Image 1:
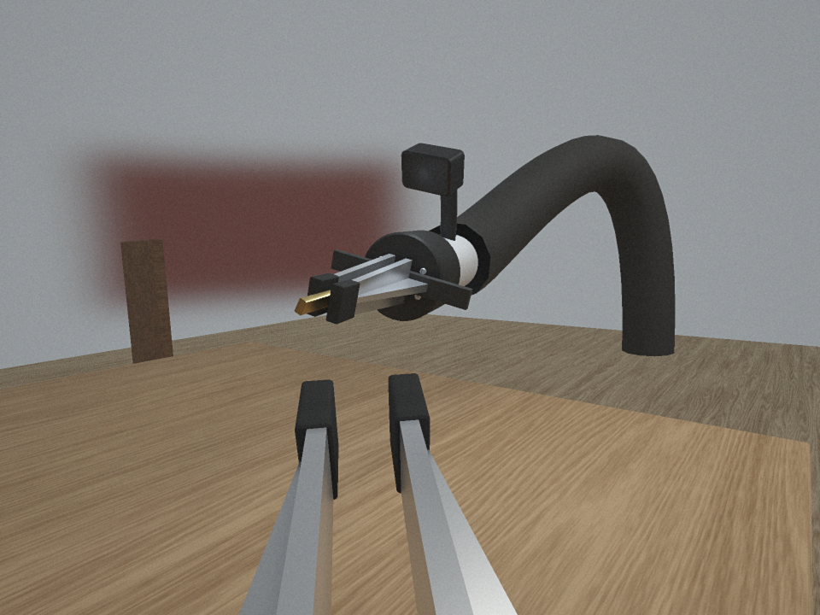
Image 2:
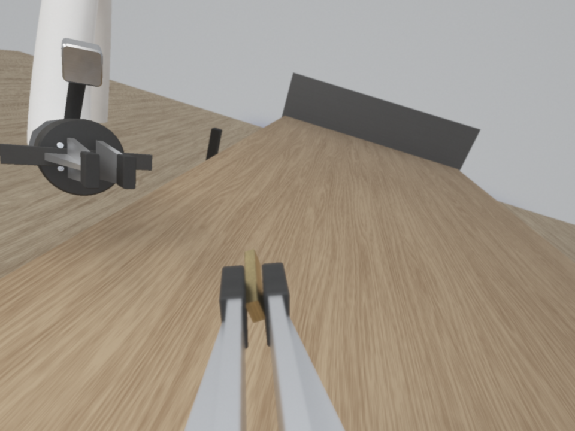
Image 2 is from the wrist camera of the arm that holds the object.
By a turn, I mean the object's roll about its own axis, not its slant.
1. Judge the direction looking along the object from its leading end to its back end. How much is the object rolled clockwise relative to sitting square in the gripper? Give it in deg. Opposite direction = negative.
17
